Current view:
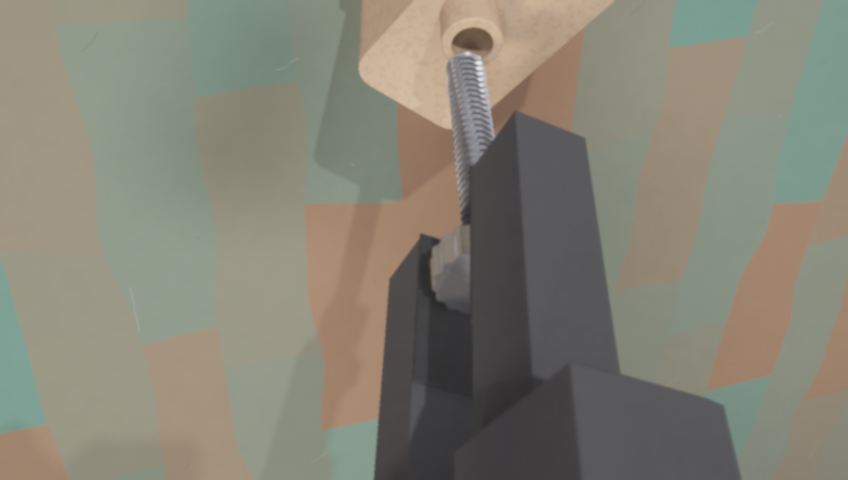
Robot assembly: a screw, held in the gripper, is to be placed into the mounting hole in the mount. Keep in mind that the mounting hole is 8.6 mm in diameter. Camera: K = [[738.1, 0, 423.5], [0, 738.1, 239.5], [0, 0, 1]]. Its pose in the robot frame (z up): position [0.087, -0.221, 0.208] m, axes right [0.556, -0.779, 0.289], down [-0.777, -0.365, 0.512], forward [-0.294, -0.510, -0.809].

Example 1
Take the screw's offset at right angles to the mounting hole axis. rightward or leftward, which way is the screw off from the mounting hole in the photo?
leftward
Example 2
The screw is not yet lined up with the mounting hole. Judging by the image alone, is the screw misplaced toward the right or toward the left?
Toward the left
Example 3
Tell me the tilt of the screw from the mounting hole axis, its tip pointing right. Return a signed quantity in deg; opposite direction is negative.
-1.4
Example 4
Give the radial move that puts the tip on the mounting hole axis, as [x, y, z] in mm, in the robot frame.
[3.8, 1.6, 1.8]
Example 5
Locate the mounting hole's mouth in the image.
(472, 44)
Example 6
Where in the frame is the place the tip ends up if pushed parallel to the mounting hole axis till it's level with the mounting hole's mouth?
(464, 61)
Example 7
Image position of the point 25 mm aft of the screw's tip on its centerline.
(475, 152)
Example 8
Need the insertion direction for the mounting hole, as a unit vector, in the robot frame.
[0.43, 0.00, -0.90]
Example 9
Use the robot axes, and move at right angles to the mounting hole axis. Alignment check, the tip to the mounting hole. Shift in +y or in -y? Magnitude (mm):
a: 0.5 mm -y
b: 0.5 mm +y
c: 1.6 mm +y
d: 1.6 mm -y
c
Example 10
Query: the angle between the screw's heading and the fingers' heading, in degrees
4.6°
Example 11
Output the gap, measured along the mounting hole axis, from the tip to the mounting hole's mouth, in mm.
1.3 mm
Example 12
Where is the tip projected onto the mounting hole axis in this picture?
(472, 49)
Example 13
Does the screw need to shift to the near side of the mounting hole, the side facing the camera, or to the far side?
near
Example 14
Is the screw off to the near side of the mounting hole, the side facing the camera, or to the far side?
far
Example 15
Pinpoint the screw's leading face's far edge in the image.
(466, 80)
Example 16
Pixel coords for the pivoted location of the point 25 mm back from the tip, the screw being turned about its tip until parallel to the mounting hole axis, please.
(472, 154)
